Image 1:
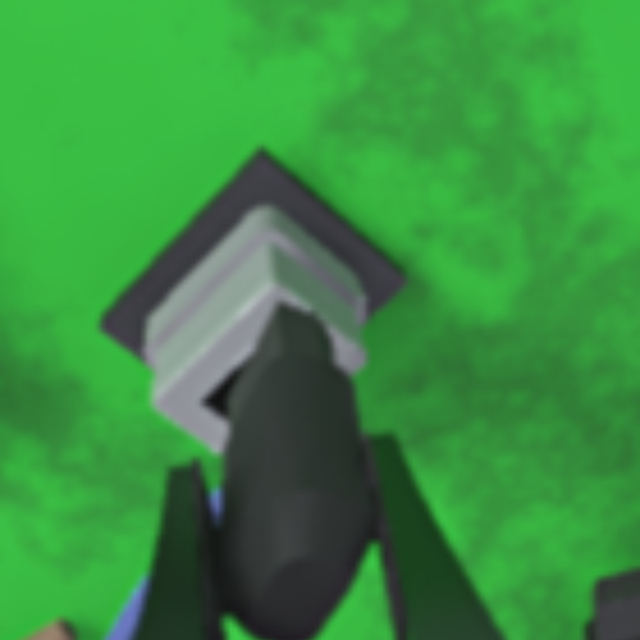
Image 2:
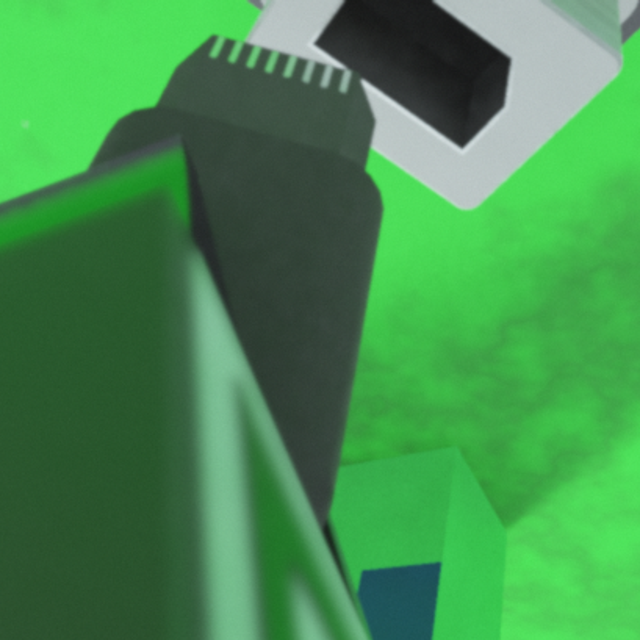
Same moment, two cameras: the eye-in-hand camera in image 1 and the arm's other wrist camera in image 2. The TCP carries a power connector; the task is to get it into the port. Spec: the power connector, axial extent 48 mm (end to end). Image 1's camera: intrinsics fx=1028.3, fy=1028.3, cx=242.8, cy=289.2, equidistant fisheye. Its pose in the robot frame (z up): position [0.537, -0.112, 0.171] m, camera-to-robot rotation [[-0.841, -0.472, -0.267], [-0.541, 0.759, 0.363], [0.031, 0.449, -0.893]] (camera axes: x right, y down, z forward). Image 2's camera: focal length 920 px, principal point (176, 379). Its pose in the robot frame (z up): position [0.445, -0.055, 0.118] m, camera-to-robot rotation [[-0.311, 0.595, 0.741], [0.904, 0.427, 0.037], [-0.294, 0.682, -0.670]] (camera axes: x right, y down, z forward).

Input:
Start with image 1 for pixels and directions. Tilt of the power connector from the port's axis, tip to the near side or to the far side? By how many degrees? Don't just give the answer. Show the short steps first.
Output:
If it were straight, the power connector would be seen about 31° from end-on
It's seen about 33° from end-on
Its tail end leans 33 - 31 = 2° to the far side, so its tip points to the near side
Answer: 2° to the near side

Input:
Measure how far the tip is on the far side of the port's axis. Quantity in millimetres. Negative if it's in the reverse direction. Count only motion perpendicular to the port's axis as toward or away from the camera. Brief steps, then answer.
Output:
Image 1: tip at (283, 360), port at (259, 382)
Image 2: tip at (273, 101), port at (421, 59)
Let g be the gap along the axis, d the offset away from image 1's camera, and s the offset to the right in image 1
s ≈ 4.0 mm
In image 1 it looks -2.8 mm out along the axis: 0.53 g + 0.85 d - 0.02 s = -2.8
In image 2 it looks 5.7 mm out along the axis: 0.43 g - 0.35 d - 0.83 s = 5.7
Solving: g = 12.2 mm, d = -10.8 mm
Answer: -10.8

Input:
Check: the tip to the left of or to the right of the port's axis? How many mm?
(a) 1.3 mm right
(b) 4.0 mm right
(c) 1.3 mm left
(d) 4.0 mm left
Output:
b

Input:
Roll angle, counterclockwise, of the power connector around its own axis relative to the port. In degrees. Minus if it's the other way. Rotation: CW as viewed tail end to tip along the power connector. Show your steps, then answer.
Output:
Across its tip, its midline runs from (252, 349) to (314, 371)
Matched to the port, that would run from (258, 341) to (308, 379)
So it's rolled about 20° counterclockwise
Answer: 20

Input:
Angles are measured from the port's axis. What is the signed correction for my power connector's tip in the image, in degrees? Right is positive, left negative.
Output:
-2°

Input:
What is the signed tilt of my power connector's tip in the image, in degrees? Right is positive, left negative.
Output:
2°
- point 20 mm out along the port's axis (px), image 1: (265, 456)
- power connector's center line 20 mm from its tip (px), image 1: (288, 446)
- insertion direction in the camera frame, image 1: [-0.03, -0.45, 0.89]
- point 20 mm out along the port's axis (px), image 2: (392, 171)
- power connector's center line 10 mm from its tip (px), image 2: (250, 164)
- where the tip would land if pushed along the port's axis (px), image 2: (301, 41)
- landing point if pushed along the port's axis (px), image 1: (278, 320)
